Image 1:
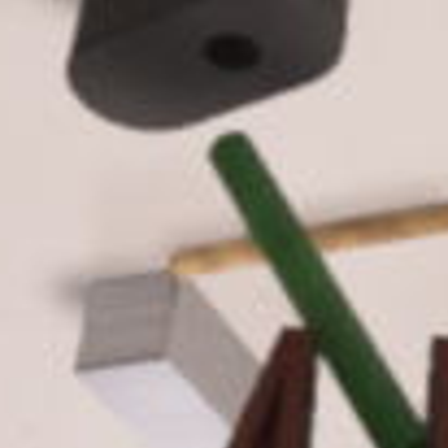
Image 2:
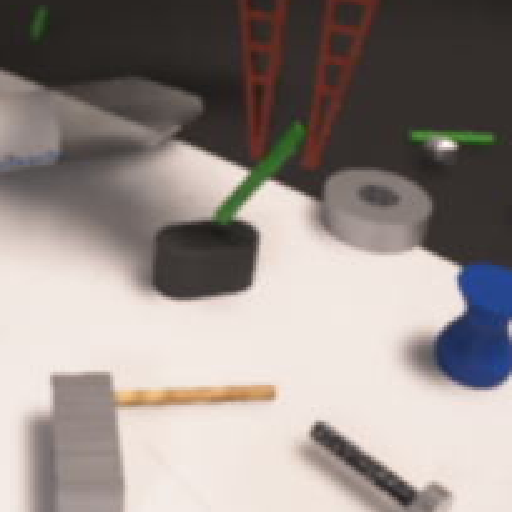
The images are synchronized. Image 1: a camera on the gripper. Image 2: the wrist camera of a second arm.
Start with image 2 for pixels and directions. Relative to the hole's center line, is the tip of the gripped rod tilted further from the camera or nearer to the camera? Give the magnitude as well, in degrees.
Further, 4 degrees
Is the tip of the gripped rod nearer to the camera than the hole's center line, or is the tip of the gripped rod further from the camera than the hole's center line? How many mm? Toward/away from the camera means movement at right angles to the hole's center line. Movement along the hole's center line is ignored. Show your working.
Image 2: tip at (219, 219), hole at (220, 232)
Image 1: tip at (225, 142), hole at (232, 52)
Let g be the gap along the axis, d the offset away from image 2's camera, and s the offset to the right in image 2
s ≈ -1.0 mm
In image 2 it looks 4.0 mm out along the axis: 0.85 g + 0.53 d = 4.0
In image 1 it looks 9.8 mm out along the axis: 0.77 g - 0.61 d - 0.19 s = 9.8
Solving: g = 8.1 mm, d = -5.5 mm
So: Nearer, 5.5 mm
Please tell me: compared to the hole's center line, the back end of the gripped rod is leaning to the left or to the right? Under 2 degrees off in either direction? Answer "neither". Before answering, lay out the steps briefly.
Tip at (219, 219)
30 mm back along its center line: (278, 154)
If it were straight, that would be at (227, 132)
The difference has a component of 52.7 px to the right
At about 3.41 px/mm, that's 52.7 / 3.41 = 15.5 mm
Its back end leans asin(15.5 / 30) = 31° that way, so its tip points to the left
So: Right
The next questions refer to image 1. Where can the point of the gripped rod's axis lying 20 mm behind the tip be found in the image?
(307, 280)
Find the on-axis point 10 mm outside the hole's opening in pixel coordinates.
(221, 124)
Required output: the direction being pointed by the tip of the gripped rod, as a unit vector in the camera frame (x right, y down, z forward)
[-0.47, -0.65, 0.60]
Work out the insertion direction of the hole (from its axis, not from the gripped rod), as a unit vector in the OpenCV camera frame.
[0.06, -0.74, 0.67]
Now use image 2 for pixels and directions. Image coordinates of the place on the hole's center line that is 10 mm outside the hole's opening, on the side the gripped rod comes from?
(223, 205)
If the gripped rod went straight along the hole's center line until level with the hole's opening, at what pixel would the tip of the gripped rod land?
(216, 241)
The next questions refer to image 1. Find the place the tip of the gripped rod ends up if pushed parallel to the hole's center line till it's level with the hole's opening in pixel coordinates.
(233, 84)
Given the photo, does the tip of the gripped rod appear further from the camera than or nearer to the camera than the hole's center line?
Further
